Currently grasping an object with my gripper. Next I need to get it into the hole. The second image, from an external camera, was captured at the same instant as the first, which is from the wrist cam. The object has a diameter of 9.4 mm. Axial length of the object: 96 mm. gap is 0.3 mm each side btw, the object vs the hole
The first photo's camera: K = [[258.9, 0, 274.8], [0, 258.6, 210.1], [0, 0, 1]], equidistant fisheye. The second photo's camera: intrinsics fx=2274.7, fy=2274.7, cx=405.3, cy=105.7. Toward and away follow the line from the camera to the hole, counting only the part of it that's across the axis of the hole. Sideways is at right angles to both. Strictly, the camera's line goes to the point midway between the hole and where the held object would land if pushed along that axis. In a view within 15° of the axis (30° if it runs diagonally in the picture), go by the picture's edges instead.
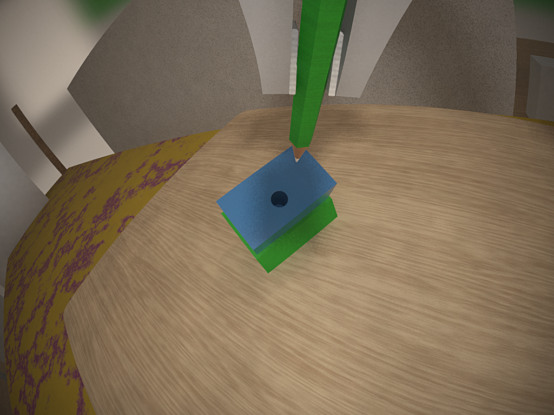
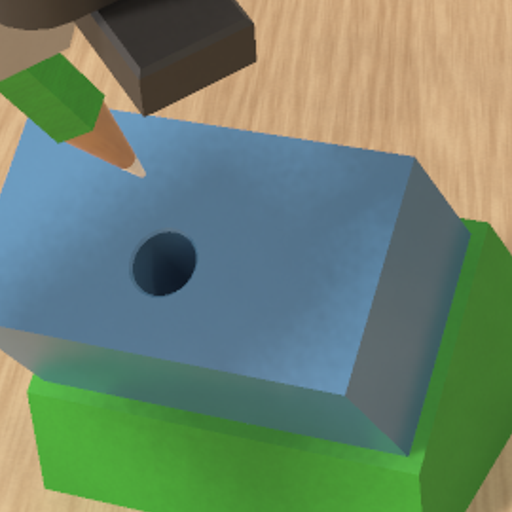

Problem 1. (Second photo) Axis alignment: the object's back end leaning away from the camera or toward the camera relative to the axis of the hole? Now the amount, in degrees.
0°

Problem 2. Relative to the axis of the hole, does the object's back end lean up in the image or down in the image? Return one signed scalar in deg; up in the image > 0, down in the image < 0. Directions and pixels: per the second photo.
-1

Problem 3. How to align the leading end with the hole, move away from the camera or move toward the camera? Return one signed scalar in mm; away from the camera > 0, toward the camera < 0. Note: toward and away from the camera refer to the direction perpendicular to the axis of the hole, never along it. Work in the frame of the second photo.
8.7

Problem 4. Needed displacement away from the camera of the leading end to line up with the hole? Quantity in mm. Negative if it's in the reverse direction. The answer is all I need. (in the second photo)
8.7
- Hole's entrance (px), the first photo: [279, 198]
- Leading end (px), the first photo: [296, 161]
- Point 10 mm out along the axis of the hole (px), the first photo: [279, 193]
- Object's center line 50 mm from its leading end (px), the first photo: [309, 92]
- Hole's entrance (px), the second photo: [163, 262]
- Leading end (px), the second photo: [142, 174]
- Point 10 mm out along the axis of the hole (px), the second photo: [136, 237]
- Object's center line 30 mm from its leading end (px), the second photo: [40, 81]
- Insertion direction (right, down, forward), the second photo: [0.29, 0.41, 0.87]
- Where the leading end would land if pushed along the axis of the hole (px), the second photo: [233, 264]
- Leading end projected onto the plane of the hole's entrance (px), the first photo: [292, 185]

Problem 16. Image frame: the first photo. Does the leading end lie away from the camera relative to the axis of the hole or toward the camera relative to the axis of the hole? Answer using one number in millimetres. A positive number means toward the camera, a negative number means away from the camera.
-8.9

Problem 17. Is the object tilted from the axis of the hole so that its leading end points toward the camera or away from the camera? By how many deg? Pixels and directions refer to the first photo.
Away, 1°
